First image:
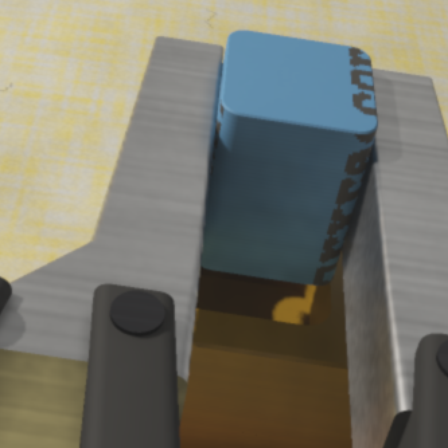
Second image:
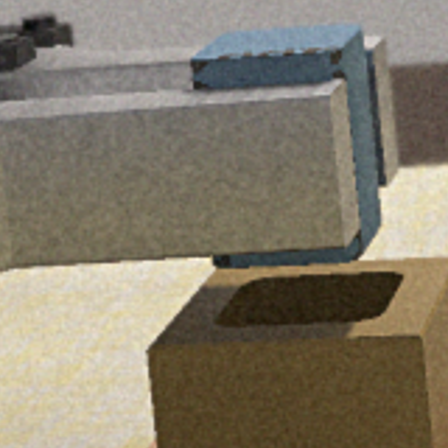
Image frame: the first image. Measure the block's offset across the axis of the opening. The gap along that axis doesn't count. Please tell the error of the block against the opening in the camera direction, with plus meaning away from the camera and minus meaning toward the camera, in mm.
-0.7 mm
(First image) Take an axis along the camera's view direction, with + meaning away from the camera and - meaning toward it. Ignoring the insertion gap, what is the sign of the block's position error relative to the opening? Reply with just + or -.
-
